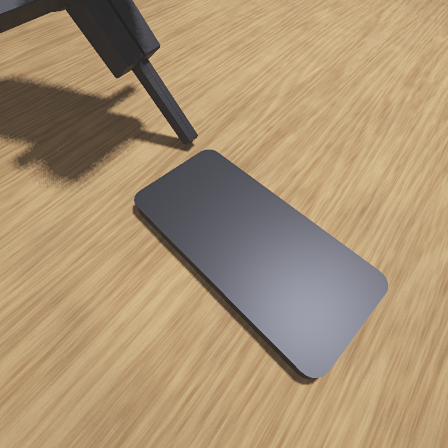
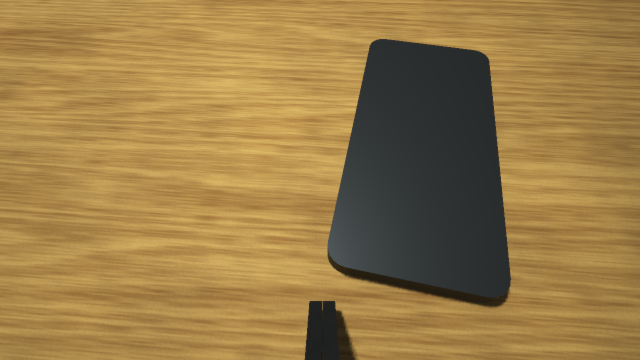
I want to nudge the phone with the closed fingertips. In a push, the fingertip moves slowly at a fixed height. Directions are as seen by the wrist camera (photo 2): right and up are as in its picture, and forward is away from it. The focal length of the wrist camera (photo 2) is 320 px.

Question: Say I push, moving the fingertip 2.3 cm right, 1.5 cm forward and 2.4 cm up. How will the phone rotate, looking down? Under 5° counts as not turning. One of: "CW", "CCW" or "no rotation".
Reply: no rotation
